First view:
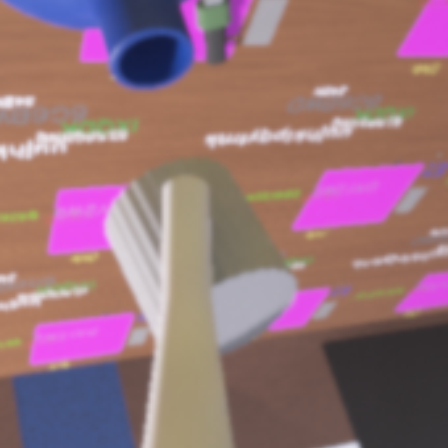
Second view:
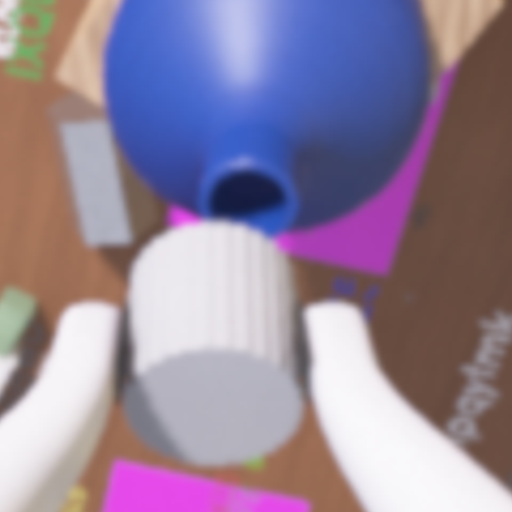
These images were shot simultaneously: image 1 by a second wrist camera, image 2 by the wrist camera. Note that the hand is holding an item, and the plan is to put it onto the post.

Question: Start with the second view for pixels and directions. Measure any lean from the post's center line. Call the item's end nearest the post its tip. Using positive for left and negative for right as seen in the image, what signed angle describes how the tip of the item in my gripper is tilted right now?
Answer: 6°
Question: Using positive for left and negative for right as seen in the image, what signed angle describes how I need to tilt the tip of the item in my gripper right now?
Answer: -6°
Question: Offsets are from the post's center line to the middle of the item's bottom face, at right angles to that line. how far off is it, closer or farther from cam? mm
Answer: closer, 3 mm
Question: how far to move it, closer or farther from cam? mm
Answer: farther, 3 mm
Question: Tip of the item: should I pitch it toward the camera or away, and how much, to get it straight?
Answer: Away, 9°
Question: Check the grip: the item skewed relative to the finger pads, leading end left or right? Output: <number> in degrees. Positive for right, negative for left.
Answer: 0
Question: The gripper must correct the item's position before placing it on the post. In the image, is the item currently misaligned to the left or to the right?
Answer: To the left
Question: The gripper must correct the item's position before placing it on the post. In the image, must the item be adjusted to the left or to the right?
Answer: To the right
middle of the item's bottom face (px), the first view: (170, 206)
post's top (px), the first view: (153, 61)
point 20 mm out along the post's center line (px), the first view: (184, 162)
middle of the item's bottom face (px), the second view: (213, 284)
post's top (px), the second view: (248, 205)
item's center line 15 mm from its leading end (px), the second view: (213, 375)
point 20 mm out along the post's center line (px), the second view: (236, 284)
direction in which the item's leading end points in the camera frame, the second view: [0.00, -0.67, 0.74]
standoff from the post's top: 25 mm
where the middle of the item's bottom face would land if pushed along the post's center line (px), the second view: (230, 182)
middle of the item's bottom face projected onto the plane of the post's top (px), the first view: (132, 75)
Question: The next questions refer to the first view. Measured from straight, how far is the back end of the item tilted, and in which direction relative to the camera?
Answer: 4°, toward the camera
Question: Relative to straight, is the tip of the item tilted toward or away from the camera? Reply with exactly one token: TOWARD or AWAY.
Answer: AWAY
